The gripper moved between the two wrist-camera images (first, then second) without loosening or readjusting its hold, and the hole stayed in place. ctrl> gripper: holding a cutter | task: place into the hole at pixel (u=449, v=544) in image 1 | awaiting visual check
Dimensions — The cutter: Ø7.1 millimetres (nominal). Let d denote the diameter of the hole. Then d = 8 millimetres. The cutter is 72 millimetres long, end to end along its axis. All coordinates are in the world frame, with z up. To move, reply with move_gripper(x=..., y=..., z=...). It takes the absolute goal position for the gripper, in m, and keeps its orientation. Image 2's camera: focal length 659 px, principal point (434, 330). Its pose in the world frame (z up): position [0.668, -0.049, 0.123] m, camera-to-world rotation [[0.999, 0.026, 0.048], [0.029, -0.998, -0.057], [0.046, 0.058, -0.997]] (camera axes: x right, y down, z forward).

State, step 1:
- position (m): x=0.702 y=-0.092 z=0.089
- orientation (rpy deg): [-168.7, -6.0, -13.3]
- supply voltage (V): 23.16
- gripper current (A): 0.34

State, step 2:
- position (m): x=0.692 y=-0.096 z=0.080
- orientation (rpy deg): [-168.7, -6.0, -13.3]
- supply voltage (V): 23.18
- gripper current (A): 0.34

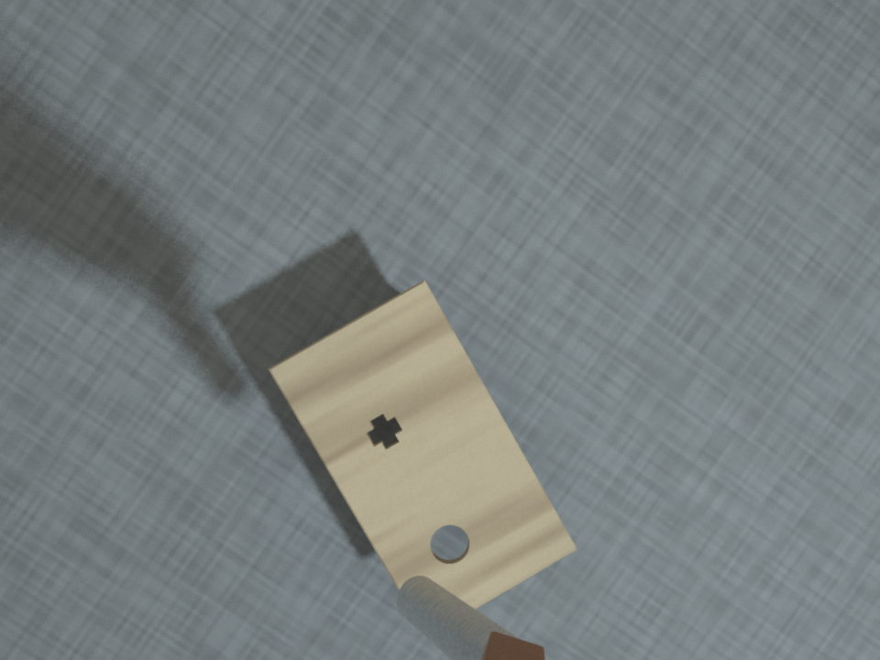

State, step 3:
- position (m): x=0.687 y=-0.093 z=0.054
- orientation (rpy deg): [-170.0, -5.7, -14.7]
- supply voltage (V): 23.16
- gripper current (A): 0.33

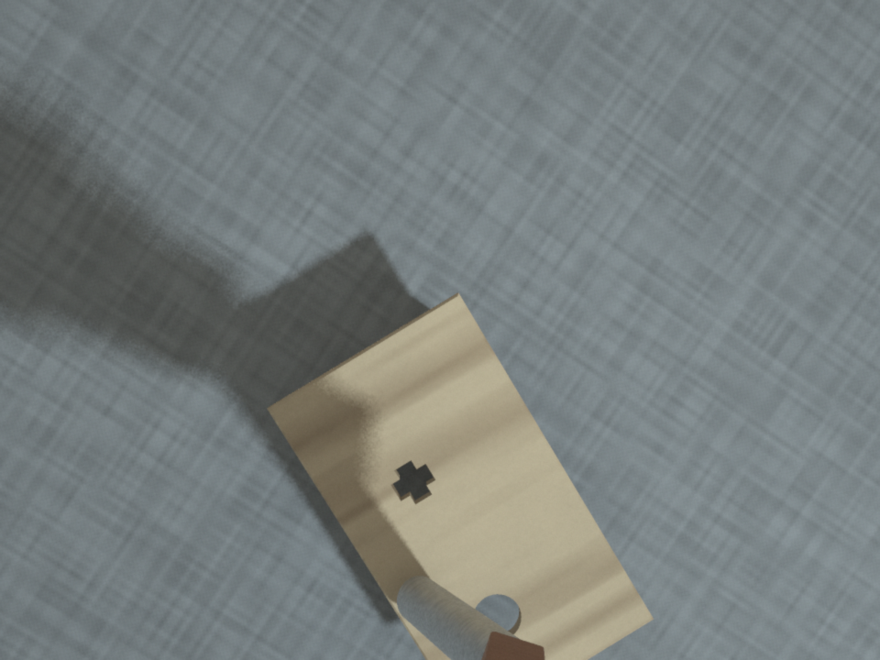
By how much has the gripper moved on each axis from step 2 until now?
x=-0.005 y=0.003 z=-0.026
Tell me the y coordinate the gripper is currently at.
-0.093 m
